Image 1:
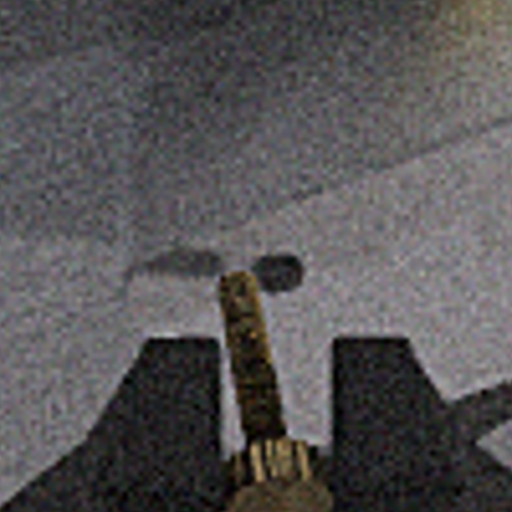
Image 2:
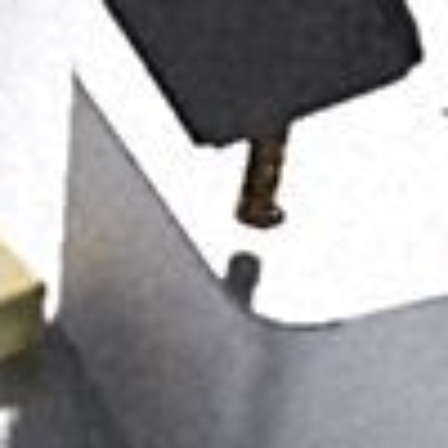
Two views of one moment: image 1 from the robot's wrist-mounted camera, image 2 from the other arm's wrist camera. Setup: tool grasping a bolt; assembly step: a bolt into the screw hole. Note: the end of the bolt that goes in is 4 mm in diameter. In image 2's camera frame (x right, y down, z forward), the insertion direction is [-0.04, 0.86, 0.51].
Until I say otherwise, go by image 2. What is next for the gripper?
Tilt the bolt's tail end 2.8° left and 5.0° closer to the camera, pivoting on its tip. Move the bolt 4 mm farther from the camera. Then push it straight in.

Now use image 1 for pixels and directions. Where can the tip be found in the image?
(236, 284)

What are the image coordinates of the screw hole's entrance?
(277, 273)

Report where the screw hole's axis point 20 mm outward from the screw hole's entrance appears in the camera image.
(294, 428)

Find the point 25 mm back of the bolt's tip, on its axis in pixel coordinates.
(277, 496)

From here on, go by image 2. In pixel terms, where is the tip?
(253, 220)

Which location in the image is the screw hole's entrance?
(259, 213)

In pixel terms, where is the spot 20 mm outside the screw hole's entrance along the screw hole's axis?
(283, 34)

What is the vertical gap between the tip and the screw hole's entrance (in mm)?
2 mm

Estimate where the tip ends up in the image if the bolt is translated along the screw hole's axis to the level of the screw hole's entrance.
(250, 240)

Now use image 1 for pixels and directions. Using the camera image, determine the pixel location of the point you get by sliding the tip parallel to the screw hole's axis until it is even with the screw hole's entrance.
(235, 267)
